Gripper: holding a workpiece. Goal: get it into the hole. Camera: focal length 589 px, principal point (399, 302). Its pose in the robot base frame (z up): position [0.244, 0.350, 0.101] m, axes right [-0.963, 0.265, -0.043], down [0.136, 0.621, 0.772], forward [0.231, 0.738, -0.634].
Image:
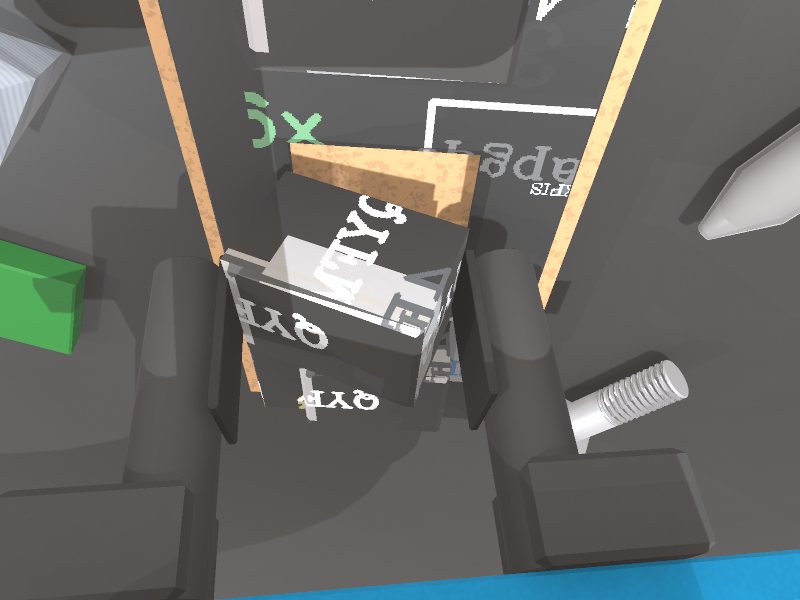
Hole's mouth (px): (382, 211)
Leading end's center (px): (376, 243)
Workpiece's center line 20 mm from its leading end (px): (326, 334)
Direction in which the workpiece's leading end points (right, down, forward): [0.36, -0.75, 0.55]
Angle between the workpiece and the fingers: 27°
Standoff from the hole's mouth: 5.5 mm
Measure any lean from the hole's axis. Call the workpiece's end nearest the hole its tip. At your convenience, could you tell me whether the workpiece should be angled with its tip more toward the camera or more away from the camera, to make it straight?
Away
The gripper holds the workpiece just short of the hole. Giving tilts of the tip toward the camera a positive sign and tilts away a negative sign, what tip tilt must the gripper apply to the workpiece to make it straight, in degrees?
-5°
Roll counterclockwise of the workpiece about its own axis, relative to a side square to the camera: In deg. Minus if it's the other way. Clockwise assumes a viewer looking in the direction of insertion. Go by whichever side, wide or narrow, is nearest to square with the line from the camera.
18
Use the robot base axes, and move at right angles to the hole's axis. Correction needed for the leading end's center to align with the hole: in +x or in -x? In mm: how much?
-x, 1.4 mm
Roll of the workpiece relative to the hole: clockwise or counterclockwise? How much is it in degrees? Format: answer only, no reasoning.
Clockwise, 1°
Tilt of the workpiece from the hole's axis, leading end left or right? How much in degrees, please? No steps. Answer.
Right, 18°
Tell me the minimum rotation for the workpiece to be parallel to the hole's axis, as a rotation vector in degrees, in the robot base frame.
[-2, -19, 0]
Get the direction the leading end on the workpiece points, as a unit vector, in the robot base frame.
[-0.32, 0.03, -0.95]
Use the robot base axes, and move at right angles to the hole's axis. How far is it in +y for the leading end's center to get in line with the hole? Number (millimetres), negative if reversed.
-2.2
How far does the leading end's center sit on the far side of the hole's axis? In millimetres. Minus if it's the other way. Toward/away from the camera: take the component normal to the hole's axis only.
2.5
